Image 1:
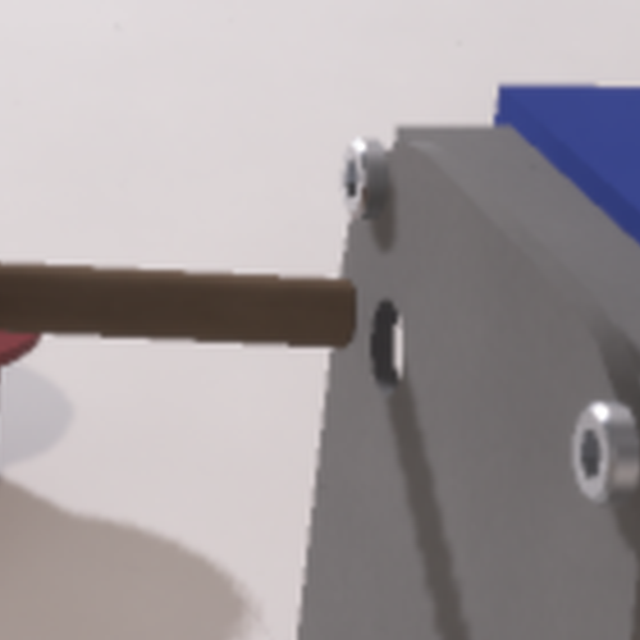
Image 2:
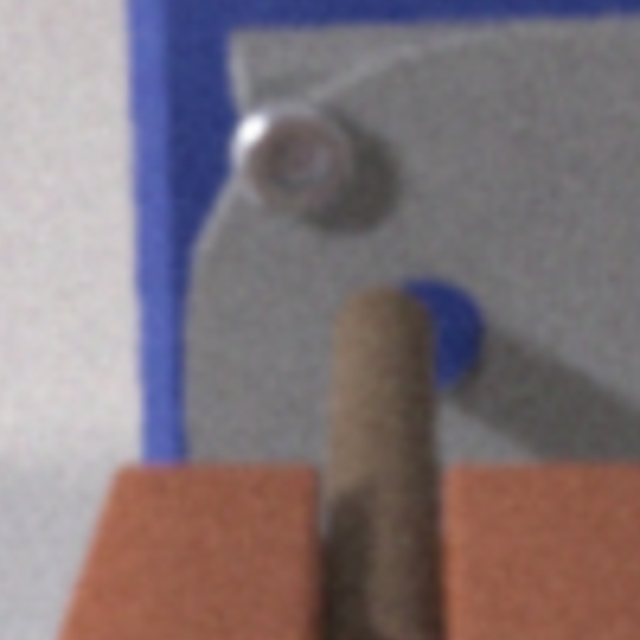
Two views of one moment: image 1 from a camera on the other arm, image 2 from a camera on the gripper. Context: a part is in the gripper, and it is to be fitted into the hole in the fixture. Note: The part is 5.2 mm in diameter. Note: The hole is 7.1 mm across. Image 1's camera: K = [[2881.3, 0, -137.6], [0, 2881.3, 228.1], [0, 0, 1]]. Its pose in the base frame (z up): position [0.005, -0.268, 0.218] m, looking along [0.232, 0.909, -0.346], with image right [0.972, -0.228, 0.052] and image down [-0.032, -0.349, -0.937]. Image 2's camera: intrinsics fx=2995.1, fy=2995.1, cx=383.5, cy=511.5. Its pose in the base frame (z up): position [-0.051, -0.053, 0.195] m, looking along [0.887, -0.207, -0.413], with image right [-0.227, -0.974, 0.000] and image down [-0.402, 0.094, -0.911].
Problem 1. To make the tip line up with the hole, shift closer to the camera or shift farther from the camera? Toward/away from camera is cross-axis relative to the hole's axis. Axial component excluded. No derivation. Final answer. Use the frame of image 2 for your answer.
Farther
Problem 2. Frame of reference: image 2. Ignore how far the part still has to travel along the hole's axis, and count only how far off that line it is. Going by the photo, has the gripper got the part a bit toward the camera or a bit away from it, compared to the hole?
A bit toward the camera, 2.4 mm.
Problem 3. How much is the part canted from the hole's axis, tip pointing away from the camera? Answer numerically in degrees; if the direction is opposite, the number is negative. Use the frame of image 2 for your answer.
3
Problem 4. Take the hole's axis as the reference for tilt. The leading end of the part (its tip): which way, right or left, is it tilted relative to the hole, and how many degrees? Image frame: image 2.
Right, 7°
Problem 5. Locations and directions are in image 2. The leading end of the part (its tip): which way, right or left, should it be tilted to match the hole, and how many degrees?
Left, 7°
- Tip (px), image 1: (351, 314)
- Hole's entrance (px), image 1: (386, 347)
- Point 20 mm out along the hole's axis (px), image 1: (118, 348)
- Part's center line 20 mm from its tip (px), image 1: (79, 300)
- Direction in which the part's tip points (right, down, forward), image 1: [1.00, 0.05, 0.02]
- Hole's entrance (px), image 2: (423, 343)
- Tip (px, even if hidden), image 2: (384, 329)
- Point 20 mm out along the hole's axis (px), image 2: (485, 498)
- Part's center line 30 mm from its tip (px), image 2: (384, 584)
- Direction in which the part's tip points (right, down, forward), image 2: [0.00, -0.41, 0.91]
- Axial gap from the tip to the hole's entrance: 2.1 mm
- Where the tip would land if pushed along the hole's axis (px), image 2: (378, 315)
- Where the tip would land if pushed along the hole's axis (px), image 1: (379, 314)
